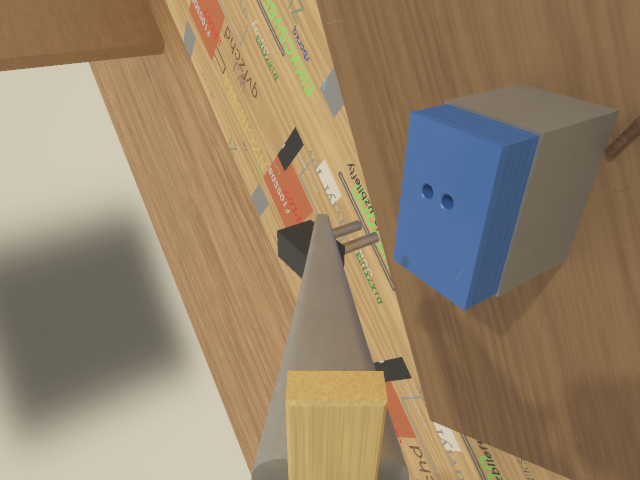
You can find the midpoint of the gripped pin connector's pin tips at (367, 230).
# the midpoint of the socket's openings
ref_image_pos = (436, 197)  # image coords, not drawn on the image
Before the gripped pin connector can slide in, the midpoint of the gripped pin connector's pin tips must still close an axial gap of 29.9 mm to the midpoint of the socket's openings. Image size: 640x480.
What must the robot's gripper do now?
Move the gripped pin connector 3.8 mm up in the image and 16.1 mm toward the camera. Then push it straight in.
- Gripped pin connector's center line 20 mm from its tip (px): (330, 244)
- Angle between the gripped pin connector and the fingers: 56°
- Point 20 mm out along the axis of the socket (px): (402, 208)
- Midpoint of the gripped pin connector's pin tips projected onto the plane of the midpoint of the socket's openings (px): (416, 213)
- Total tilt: 0°
